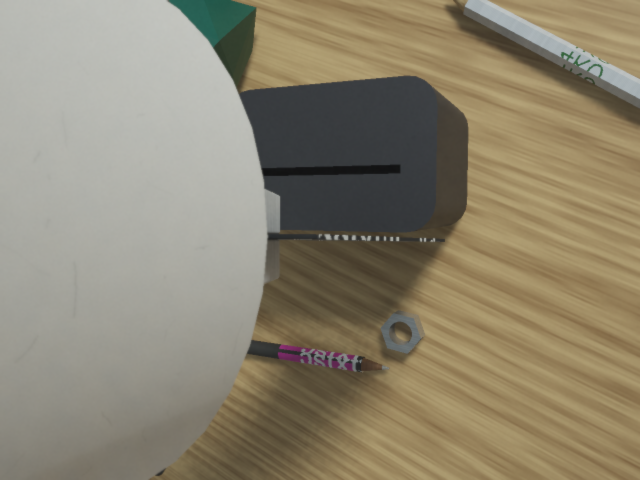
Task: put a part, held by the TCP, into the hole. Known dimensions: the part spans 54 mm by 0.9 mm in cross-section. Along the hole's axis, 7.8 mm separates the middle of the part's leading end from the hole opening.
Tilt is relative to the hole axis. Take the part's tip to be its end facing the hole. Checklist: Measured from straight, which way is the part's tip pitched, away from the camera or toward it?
The tip is pitched 3° toward the camera.
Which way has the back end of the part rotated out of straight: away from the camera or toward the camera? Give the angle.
Away from the camera, 3°
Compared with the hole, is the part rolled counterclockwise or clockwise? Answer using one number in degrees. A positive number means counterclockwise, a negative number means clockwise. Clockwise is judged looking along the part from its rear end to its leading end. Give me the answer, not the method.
1
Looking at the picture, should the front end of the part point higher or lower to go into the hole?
higher
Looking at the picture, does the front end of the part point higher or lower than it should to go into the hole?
lower
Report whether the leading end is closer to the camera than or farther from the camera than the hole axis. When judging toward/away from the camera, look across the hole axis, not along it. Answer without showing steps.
closer
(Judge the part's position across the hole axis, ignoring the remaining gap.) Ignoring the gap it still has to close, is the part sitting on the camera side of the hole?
Yes
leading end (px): x=364, y=239
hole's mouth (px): x=323, y=170
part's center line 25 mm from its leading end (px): x=332, y=238
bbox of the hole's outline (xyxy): [255, 164, 400, 176]
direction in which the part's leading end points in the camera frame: [0.46, 0.01, 0.89]
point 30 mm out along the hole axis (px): x=285, y=165
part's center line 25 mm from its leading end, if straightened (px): x=336, y=244
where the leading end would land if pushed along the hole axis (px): x=372, y=238
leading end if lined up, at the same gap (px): x=314, y=169
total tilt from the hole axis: 5°
